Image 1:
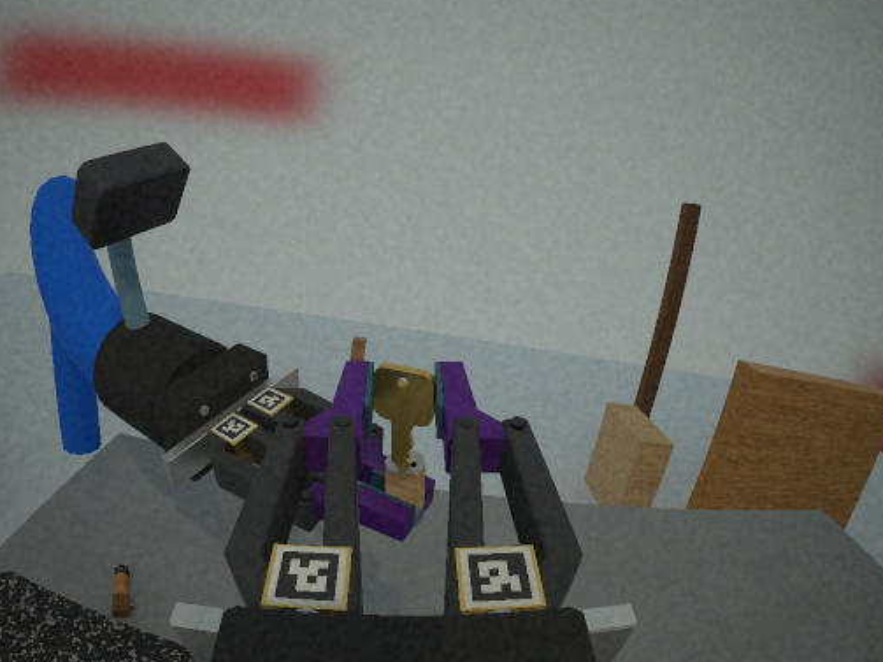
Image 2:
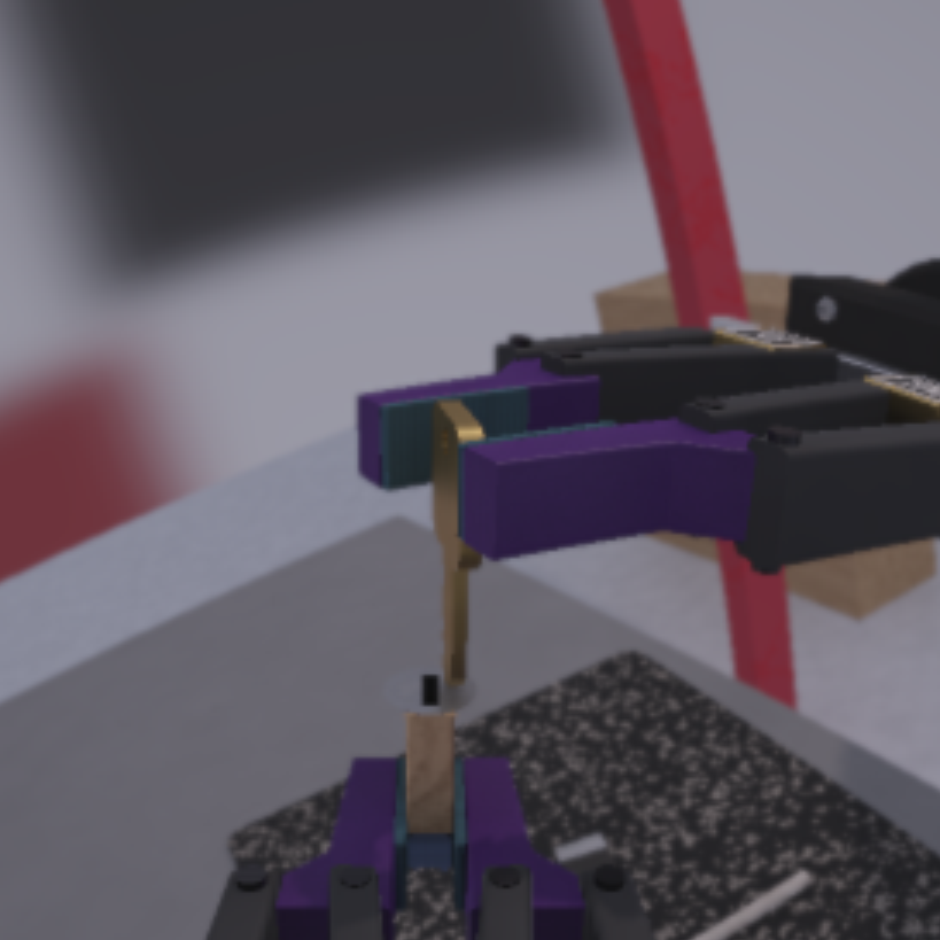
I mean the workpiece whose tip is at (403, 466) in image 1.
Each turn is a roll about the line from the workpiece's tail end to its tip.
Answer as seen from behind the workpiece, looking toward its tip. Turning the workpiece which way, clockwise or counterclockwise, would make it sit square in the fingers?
counterclockwise
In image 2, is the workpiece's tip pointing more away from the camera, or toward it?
away
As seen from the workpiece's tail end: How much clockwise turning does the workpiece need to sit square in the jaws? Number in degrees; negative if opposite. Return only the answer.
-19
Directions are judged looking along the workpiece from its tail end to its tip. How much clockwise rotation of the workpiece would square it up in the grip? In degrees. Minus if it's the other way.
-19
